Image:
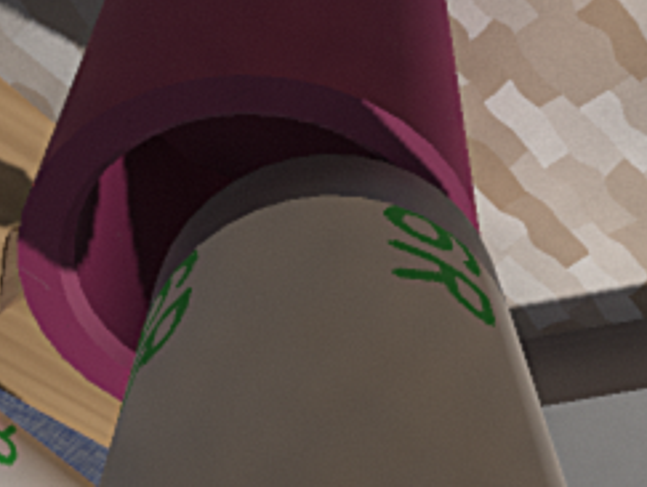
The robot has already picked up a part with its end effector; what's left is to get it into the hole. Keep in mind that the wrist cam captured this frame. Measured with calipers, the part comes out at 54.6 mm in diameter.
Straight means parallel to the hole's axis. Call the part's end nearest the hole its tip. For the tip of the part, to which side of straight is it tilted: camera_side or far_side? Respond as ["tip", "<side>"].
["tip", "far_side"]
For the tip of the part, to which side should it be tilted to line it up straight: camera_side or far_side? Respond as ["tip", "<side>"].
["tip", "camera_side"]
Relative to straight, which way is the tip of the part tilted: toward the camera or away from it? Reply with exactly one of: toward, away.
away
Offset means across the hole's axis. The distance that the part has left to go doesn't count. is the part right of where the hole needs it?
yes
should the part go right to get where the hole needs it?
no
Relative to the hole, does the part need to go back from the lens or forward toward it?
Forward toward the lens, 1.0 mm.
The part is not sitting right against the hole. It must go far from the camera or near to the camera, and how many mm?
Near to the camera, by 1.0 mm.
